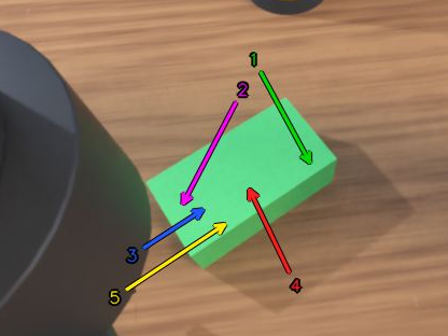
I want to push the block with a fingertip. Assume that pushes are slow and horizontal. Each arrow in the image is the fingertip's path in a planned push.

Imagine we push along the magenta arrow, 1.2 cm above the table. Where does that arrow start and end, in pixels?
From (235, 103) to (183, 203)

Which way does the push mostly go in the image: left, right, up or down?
down

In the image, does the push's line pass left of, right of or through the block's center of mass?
Left of it

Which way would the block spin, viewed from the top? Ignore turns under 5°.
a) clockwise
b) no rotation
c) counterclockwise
c
